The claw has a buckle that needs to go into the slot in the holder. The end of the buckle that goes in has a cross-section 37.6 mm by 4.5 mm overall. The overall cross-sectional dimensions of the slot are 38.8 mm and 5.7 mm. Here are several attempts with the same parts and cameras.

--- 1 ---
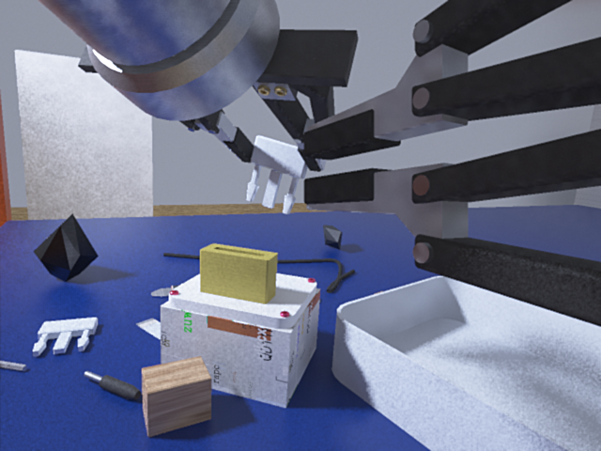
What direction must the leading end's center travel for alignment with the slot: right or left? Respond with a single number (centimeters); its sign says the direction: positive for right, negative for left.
-1.93
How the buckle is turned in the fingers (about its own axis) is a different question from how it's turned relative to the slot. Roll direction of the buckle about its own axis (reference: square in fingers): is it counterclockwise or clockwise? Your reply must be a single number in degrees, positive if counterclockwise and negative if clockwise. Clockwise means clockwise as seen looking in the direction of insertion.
0
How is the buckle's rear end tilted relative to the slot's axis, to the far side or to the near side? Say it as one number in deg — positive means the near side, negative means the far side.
3
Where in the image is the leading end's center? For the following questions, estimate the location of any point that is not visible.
[267, 206]
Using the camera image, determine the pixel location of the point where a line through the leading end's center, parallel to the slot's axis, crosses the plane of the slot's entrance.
[265, 248]

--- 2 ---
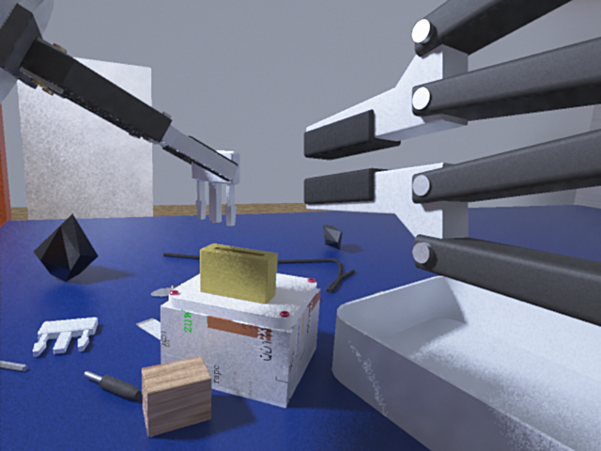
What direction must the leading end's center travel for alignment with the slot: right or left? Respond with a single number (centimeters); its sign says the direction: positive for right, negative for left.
1.67
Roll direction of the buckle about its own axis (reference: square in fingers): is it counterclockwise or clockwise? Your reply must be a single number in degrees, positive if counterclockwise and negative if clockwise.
22
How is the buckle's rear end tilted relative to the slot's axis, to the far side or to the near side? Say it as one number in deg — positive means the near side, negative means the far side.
-1
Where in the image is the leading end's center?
[215, 221]
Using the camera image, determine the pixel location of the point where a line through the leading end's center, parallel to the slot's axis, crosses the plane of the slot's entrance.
[214, 255]

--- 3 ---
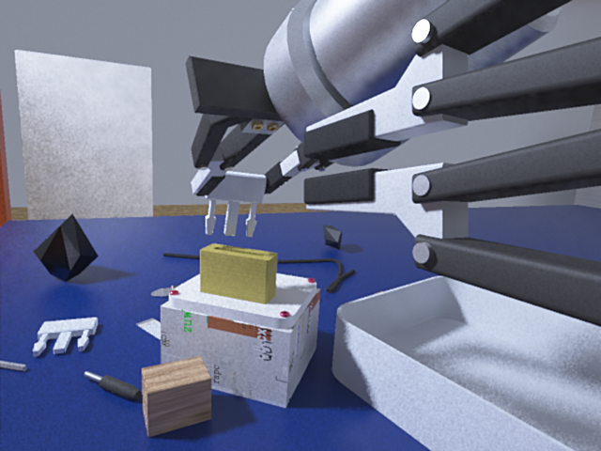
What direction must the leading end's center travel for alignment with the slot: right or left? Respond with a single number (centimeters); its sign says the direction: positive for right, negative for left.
0.74
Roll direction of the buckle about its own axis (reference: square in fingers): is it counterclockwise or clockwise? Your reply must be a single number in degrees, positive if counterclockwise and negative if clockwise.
-15
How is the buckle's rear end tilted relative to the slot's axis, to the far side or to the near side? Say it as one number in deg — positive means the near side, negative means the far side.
8
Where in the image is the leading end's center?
[229, 234]
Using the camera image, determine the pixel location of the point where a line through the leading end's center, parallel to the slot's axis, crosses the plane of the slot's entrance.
[229, 245]

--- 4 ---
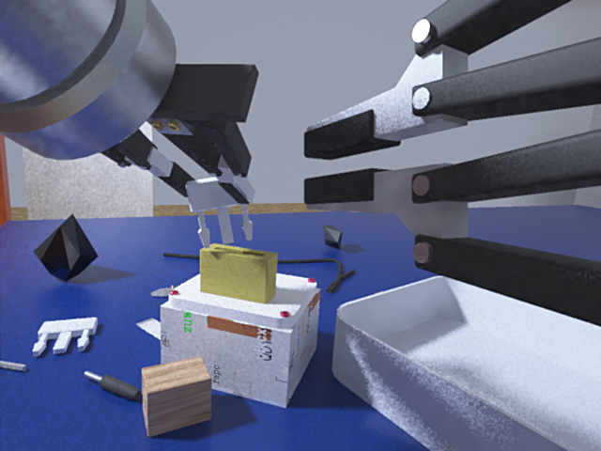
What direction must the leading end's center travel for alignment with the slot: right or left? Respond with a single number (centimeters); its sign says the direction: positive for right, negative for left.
0.77
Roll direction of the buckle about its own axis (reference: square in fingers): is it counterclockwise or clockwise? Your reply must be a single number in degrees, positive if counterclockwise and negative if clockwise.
31
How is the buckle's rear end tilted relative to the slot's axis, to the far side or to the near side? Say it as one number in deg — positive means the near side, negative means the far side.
4
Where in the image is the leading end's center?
[228, 243]
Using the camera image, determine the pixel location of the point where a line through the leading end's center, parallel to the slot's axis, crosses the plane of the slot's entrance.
[228, 251]

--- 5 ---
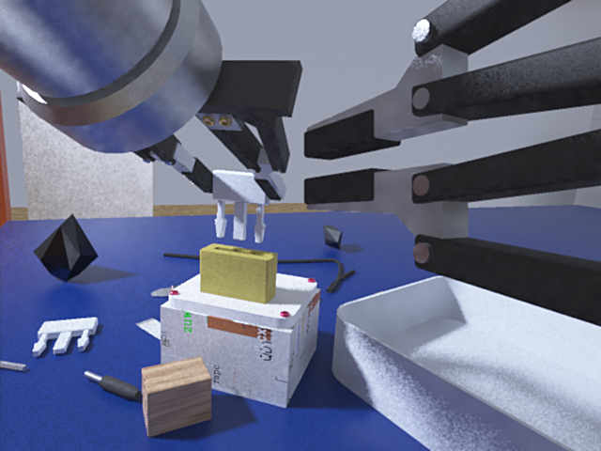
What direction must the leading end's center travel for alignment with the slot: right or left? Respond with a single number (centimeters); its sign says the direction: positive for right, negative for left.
0.00
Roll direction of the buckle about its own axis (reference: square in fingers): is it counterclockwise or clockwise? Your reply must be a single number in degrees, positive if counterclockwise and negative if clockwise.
0
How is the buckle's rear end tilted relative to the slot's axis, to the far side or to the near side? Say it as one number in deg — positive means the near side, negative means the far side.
0
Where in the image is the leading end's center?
[239, 239]
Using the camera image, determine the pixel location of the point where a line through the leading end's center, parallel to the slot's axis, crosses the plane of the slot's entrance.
[239, 251]
